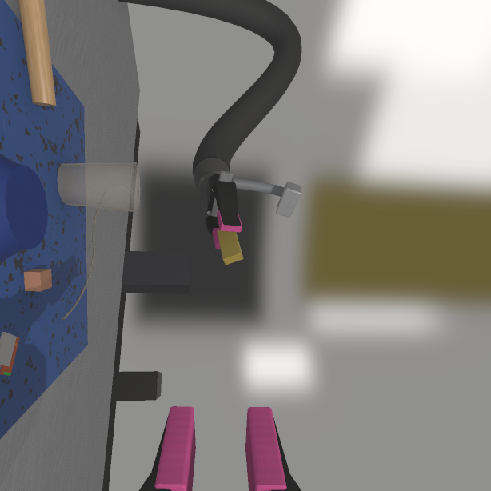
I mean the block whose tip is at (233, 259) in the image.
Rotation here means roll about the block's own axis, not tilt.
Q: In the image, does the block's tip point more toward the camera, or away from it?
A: Toward
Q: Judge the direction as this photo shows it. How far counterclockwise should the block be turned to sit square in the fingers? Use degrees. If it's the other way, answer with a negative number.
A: -31.3
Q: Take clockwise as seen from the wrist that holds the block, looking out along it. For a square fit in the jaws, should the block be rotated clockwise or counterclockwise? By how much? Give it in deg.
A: Counterclockwise, 31.3°
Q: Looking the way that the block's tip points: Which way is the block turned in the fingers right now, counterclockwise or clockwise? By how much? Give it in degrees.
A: Clockwise, 31.3°
